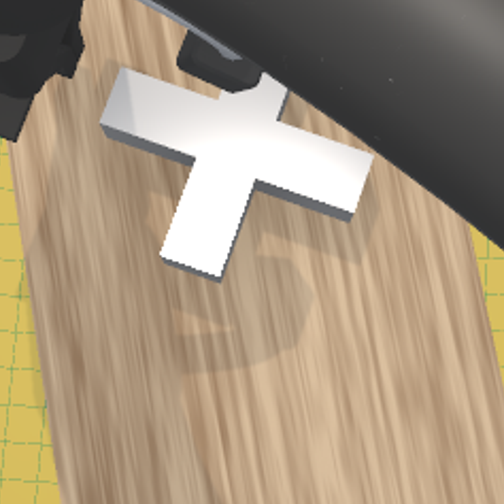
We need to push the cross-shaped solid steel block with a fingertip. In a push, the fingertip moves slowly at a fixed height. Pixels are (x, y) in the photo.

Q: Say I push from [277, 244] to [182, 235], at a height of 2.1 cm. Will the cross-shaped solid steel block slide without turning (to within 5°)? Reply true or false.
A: false
